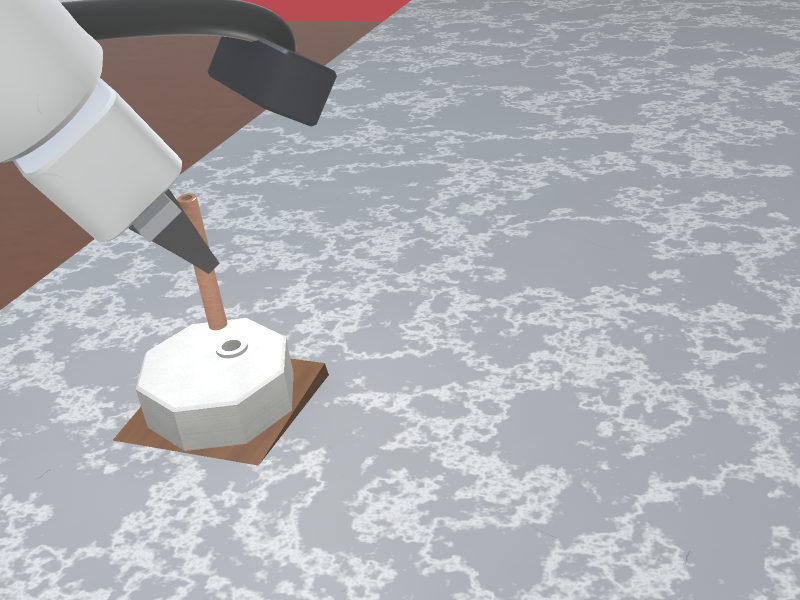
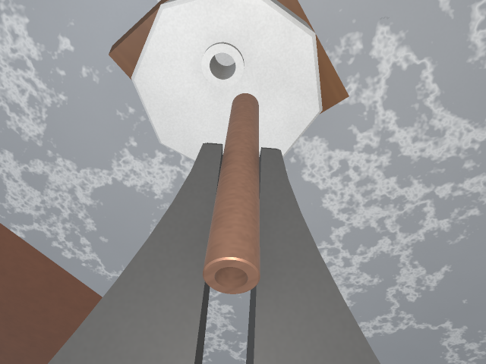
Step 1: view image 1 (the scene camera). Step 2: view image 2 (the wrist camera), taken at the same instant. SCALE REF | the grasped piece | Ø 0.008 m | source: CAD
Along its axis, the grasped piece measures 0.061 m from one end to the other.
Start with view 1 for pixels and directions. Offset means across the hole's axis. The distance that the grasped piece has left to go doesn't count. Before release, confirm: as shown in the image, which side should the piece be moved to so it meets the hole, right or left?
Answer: Right

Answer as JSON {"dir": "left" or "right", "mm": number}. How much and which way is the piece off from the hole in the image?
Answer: {"dir": "left", "mm": 3}

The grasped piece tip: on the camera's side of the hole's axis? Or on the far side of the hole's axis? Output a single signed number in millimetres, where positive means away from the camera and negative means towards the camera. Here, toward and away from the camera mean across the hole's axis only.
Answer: -10

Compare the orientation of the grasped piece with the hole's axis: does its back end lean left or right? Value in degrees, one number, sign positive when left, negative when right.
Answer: 0
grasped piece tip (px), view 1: (218, 325)
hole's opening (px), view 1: (231, 345)
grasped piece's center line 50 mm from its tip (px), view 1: (192, 223)
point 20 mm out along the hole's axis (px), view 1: (222, 308)
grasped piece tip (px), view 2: (245, 106)
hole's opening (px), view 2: (222, 66)
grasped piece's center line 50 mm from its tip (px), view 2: (235, 221)
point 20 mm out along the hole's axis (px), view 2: (216, 86)
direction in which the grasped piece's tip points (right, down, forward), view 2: [0.04, -0.58, 0.81]
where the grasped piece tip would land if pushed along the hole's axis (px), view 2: (246, 85)
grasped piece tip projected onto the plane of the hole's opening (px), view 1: (226, 359)
